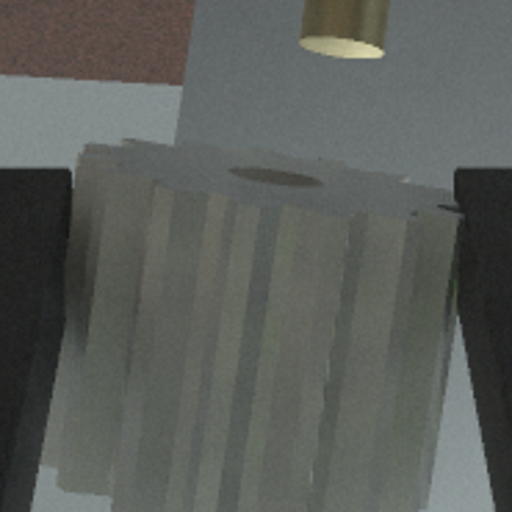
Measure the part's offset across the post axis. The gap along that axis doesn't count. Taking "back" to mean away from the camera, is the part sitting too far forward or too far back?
too far back

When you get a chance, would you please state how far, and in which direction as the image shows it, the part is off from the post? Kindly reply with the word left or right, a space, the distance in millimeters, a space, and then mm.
left 3.5 mm

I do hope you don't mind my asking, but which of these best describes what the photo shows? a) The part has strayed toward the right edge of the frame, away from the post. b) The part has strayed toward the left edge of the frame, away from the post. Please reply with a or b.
b

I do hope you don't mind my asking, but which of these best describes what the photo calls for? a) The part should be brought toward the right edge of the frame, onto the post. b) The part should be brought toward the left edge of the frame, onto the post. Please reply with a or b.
a

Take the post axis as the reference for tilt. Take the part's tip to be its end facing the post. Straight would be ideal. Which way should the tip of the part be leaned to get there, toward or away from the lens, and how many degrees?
Away from the lens, 17°
